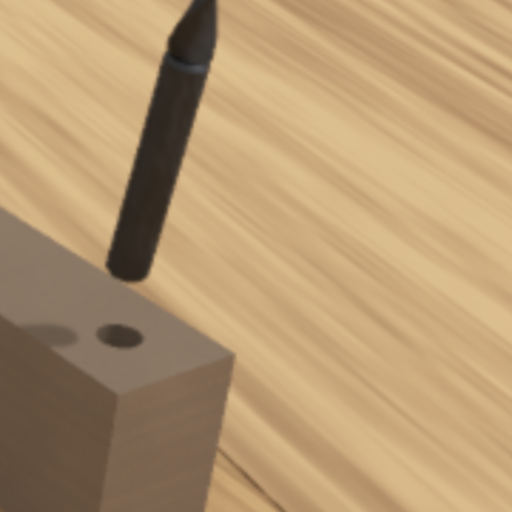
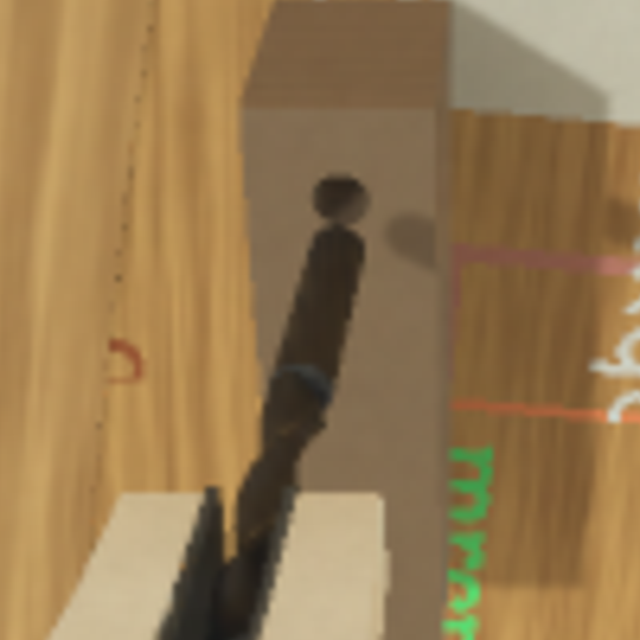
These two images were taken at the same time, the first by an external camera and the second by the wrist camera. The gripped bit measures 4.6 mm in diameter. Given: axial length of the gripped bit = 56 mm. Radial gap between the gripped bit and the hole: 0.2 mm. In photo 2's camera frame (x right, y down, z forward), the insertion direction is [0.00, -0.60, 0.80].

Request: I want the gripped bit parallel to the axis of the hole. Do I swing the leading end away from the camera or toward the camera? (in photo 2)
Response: Toward

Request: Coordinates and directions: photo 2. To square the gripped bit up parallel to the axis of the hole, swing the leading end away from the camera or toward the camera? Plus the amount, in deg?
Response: 7.6° toward

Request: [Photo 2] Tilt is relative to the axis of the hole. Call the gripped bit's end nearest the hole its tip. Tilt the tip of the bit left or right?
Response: Left

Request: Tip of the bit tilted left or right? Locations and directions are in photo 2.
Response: Right

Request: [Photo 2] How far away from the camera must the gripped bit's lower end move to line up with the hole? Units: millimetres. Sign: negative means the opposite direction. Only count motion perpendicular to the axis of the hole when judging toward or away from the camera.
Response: +0.1

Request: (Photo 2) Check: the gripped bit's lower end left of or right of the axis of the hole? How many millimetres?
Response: 0.5 mm right
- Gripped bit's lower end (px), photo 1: (126, 272)
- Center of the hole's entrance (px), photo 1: (119, 336)
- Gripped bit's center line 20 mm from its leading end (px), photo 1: (175, 102)
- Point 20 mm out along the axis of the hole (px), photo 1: (147, 161)
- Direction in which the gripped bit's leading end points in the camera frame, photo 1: [-0.15, 0.76, 0.64]
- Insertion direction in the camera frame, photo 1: [-0.07, 0.83, 0.56]
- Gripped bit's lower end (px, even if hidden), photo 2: (338, 248)
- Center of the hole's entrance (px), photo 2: (341, 200)
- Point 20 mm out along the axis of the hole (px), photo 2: (315, 334)
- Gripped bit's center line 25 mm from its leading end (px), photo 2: (299, 396)
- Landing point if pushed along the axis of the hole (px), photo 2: (347, 200)
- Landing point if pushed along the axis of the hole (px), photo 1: (115, 337)
